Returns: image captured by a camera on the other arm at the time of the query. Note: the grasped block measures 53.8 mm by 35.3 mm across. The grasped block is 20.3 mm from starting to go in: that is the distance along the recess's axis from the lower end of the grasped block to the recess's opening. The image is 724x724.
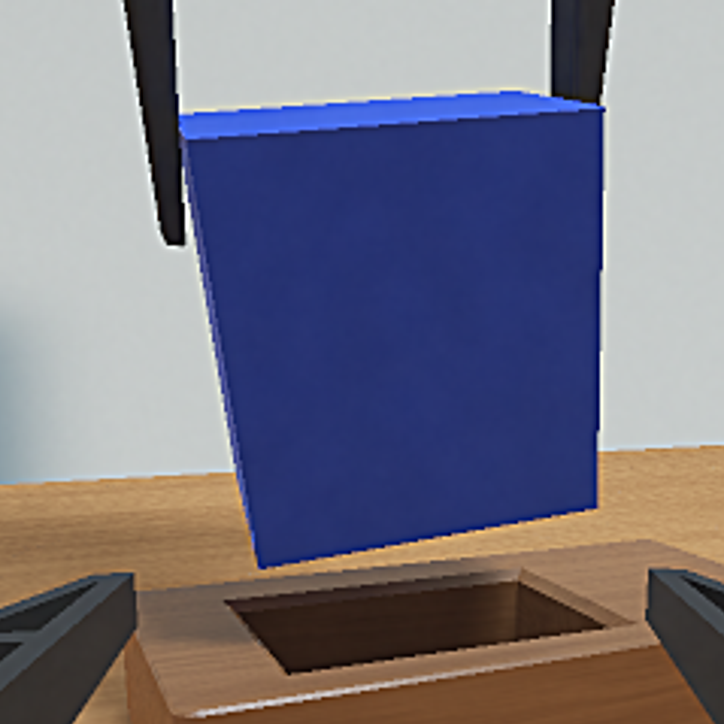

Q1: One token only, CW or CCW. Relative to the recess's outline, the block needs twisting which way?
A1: CCW

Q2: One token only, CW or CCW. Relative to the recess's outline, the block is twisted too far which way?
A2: CW

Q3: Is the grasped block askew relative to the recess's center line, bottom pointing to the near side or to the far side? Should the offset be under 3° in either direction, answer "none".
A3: Far side

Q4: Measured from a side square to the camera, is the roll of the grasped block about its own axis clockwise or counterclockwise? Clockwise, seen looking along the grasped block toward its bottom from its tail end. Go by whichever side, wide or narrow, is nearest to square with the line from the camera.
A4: Counterclockwise

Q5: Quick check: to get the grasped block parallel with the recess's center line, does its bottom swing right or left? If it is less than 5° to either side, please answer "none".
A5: none

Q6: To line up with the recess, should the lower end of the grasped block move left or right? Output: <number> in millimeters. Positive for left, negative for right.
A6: -3

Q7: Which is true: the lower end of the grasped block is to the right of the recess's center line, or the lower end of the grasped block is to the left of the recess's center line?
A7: Left

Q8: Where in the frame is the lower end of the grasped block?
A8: [407, 492]

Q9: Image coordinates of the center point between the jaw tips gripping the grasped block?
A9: [380, 250]

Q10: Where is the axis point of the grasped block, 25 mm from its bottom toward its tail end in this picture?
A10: [395, 347]

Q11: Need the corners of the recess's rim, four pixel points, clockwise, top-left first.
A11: [236, 602], [517, 570], [622, 622], [293, 669]

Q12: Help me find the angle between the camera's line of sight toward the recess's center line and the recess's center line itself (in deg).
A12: 73

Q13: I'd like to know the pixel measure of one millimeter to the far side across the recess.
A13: 1.7

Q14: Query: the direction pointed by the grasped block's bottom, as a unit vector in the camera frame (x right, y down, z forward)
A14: [0.04, 0.87, 0.48]

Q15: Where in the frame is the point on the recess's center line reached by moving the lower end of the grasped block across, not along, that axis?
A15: [423, 494]

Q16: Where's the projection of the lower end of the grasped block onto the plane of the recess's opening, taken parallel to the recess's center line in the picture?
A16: [408, 608]

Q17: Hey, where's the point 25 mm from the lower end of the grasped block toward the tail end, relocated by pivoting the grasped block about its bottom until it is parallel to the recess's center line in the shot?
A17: [406, 340]

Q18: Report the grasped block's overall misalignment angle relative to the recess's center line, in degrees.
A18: 16
